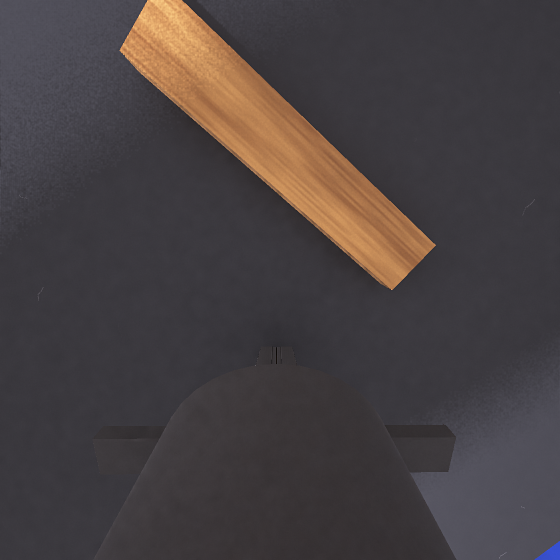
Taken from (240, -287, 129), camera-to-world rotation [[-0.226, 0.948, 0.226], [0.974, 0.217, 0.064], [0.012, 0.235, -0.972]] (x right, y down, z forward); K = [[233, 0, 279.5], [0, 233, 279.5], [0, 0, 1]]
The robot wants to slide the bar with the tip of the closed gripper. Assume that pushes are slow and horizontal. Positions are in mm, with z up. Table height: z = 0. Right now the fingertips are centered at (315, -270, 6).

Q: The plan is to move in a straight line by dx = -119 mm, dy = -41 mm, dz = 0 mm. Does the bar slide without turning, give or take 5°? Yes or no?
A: No

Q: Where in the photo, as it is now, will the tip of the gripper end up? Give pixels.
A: (248, 117)

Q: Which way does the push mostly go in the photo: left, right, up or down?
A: up

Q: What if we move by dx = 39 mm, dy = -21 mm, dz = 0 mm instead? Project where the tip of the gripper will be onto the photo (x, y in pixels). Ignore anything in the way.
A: (229, 404)

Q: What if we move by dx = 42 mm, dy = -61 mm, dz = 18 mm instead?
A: (149, 419)

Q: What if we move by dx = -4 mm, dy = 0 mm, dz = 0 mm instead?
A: (277, 351)
